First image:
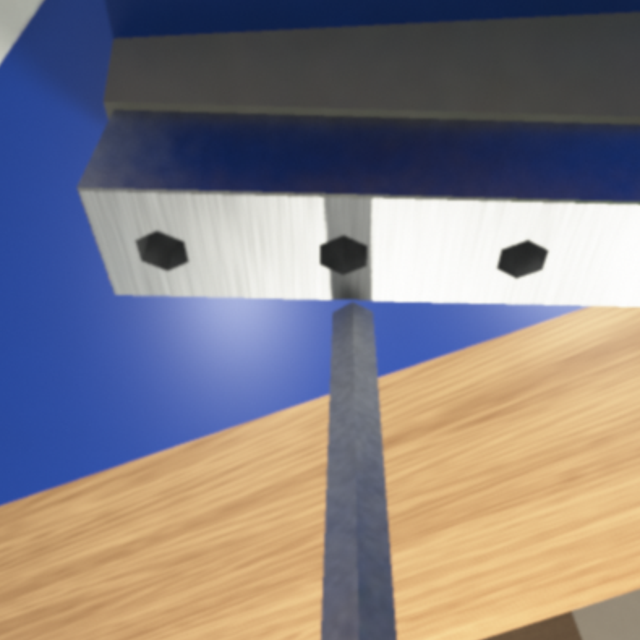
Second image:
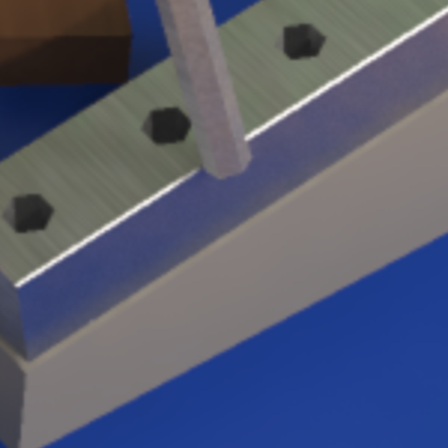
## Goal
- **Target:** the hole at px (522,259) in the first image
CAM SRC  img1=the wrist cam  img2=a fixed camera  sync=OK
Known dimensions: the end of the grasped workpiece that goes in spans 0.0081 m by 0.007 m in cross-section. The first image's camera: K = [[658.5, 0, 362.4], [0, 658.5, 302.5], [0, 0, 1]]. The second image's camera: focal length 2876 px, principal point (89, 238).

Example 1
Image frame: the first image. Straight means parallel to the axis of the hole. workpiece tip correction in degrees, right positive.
4
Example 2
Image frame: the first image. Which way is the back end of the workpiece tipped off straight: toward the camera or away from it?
The back end is tipped toward the camera.
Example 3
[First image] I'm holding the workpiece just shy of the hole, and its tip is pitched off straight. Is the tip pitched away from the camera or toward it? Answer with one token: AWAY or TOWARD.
AWAY
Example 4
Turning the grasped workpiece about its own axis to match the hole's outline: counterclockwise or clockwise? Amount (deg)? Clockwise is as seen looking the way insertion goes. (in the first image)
clockwise, 2°
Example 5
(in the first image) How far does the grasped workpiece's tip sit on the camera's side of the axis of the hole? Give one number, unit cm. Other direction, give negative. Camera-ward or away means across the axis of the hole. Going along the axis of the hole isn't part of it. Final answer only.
-0.9
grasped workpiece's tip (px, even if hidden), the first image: (352, 320)
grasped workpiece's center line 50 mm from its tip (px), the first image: (357, 550)
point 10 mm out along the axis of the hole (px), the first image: (533, 305)
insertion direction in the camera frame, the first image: [0.00, -0.74, 0.68]
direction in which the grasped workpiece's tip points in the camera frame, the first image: [-0.02, -0.47, 0.88]
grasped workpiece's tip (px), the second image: (228, 166)
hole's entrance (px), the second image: (300, 41)
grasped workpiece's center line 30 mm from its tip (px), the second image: (186, 15)
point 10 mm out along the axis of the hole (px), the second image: (299, 1)
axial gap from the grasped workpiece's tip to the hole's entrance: 0.1 cm
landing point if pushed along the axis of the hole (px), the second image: (229, 171)
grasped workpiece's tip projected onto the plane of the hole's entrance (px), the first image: (352, 315)
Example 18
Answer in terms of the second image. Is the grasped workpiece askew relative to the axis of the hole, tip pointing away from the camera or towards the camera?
towards
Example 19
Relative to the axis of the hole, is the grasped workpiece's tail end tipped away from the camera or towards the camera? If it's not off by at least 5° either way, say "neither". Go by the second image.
away
